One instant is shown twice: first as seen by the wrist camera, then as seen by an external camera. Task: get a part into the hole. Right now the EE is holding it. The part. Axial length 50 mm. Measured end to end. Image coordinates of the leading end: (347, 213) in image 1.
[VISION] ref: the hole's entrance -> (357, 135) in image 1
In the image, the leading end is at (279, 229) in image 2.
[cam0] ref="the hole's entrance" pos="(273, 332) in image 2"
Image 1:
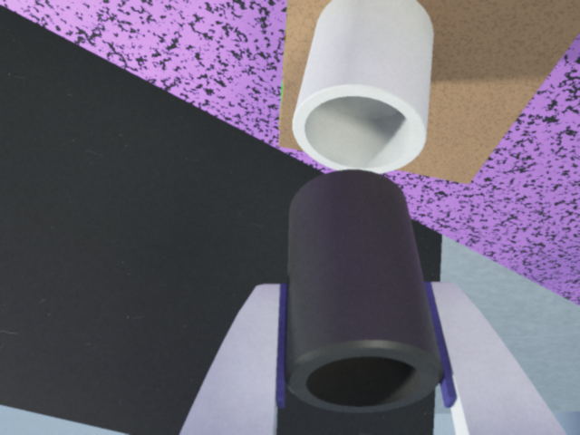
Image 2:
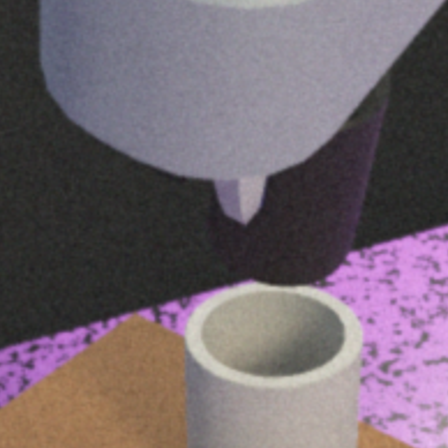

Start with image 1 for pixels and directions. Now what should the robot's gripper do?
Swing the part's tail end 10 deg left and 14 deg to the far side, pivoting on its leading end. Shift the part 0.8 mm left and 1.9 mm to the far side. Then push it straight in.
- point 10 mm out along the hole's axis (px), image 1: (353, 160)
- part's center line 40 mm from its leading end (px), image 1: (359, 341)
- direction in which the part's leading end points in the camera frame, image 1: [0.01, -0.73, 0.68]
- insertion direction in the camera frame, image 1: [0.19, -0.86, 0.48]
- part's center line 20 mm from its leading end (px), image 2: (291, 169)
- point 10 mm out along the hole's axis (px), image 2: (273, 298)
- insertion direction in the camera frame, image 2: [0.02, 0.79, 0.61]
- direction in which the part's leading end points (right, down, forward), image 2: [-0.08, 0.59, 0.81]
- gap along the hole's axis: 30.1 mm
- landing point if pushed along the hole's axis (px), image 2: (278, 336)
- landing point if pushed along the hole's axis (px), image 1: (360, 132)
